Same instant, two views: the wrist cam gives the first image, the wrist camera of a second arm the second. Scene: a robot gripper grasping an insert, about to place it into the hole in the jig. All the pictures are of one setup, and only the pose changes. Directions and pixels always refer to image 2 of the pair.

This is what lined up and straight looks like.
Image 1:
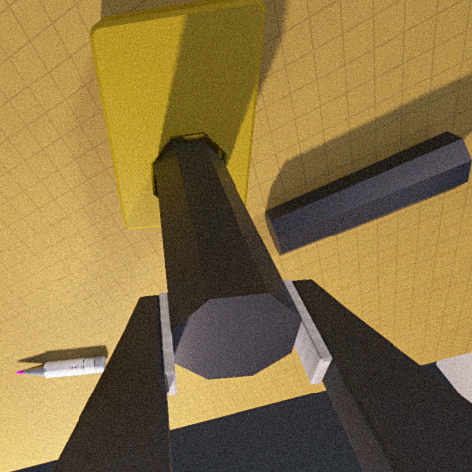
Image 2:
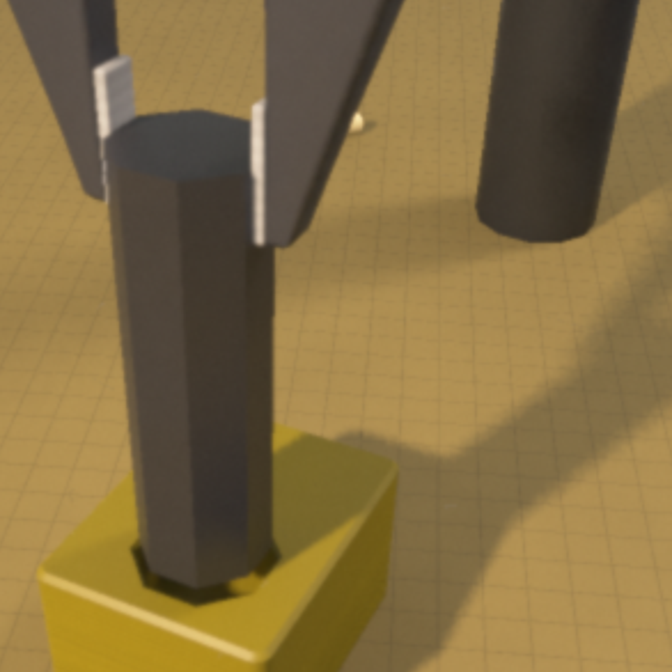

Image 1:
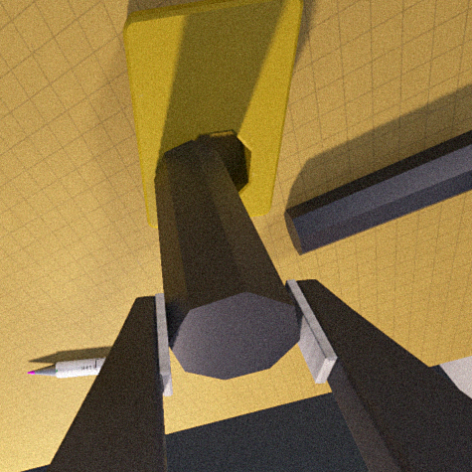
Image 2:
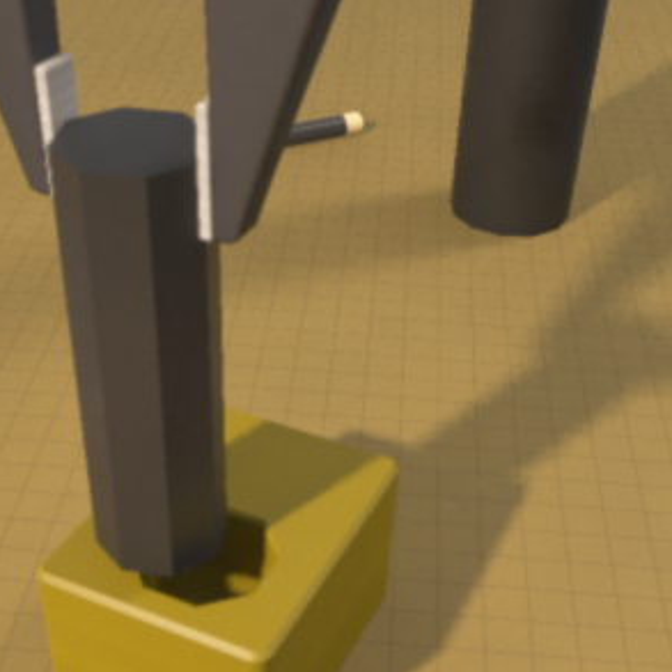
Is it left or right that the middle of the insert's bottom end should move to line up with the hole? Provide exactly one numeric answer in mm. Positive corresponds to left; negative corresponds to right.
-9.9

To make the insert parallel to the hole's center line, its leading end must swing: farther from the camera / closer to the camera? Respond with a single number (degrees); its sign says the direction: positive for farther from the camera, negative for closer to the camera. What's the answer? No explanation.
0.0

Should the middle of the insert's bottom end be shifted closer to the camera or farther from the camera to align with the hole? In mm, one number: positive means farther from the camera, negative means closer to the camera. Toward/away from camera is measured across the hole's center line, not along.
-6.2
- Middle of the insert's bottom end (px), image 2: [162, 532]
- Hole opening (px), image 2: [205, 552]

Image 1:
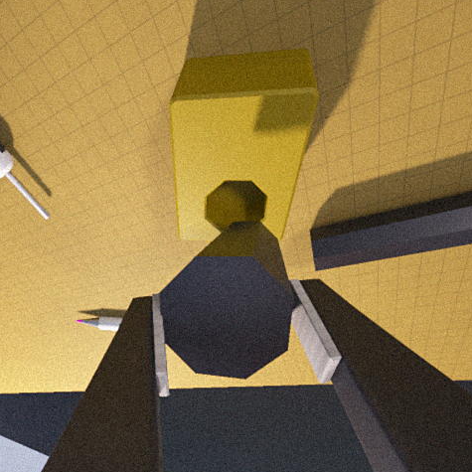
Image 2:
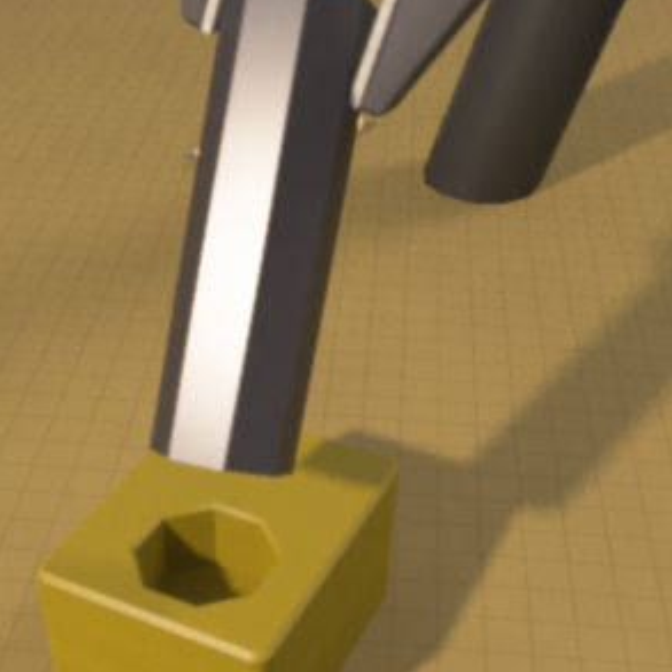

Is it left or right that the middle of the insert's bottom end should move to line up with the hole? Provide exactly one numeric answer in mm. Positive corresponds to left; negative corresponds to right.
+4.2

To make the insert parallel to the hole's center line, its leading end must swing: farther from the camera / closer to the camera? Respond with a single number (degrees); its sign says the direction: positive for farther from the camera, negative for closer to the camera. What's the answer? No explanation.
+31.5

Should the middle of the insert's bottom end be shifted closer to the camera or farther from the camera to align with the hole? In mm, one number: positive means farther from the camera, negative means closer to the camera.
+5.1
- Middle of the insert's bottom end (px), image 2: [221, 461]
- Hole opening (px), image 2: [205, 552]

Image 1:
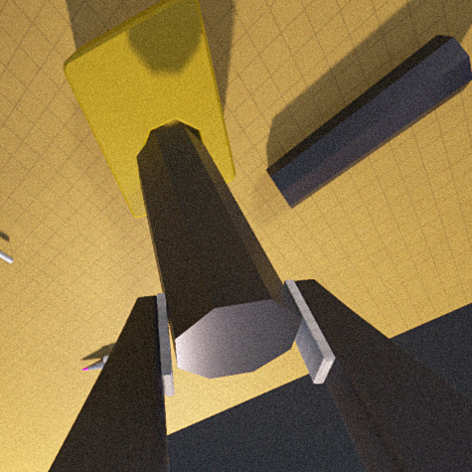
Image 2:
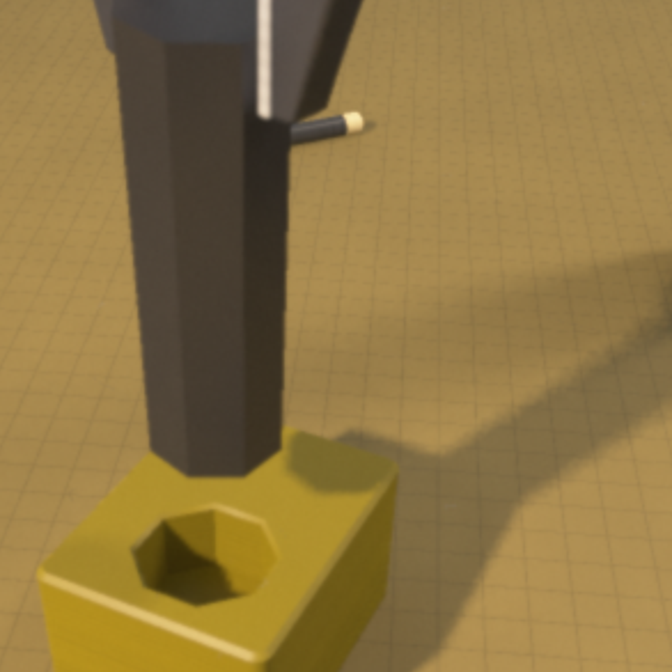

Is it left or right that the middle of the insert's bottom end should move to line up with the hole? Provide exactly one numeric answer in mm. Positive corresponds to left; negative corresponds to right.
+3.3

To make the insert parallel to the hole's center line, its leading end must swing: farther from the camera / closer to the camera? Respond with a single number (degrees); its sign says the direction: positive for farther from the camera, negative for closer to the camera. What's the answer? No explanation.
-6.7

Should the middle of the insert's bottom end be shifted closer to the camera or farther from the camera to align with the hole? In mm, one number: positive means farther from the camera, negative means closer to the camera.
-7.1
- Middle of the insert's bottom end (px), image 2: [216, 431]
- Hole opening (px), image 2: [205, 552]

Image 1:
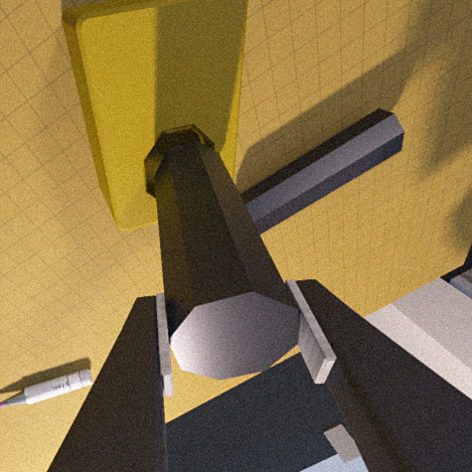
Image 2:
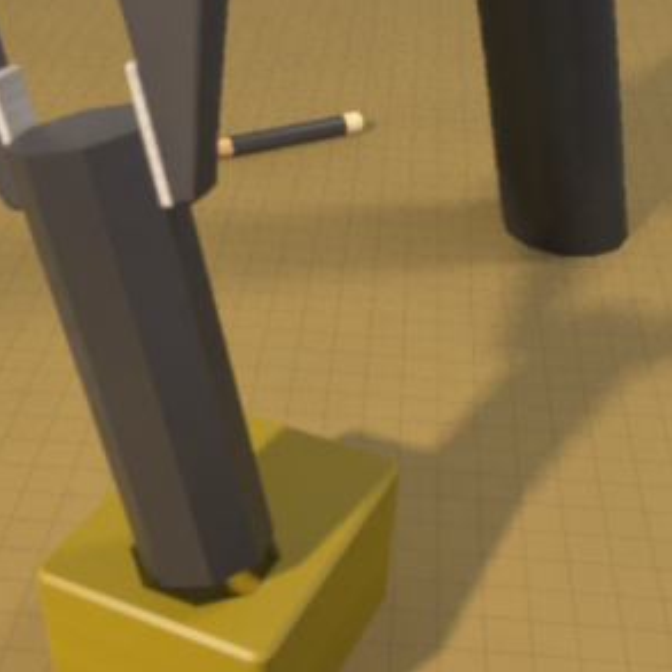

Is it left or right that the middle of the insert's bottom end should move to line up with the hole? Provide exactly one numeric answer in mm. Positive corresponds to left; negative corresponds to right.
+0.6

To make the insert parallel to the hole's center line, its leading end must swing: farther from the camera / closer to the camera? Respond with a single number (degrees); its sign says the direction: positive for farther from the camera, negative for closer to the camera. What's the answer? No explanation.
+9.6

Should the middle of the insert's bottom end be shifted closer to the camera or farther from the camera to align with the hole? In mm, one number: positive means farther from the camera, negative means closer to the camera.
+3.9
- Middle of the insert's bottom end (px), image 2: [208, 548]
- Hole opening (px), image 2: [205, 552]

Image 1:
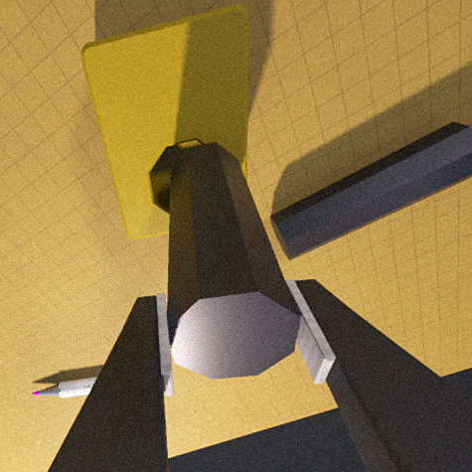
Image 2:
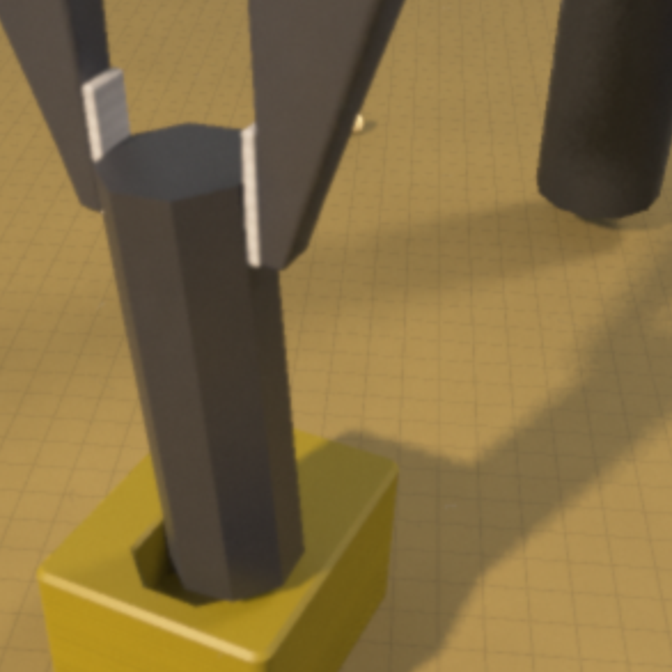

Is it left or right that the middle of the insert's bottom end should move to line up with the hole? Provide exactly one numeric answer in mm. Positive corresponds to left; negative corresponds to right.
+7.3

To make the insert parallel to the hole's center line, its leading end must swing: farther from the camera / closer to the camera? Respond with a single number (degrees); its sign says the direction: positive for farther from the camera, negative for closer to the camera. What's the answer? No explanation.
-0.5

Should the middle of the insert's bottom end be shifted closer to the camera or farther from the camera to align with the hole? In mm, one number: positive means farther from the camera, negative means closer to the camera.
+3.9
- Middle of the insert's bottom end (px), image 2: [237, 553]
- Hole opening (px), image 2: [205, 552]
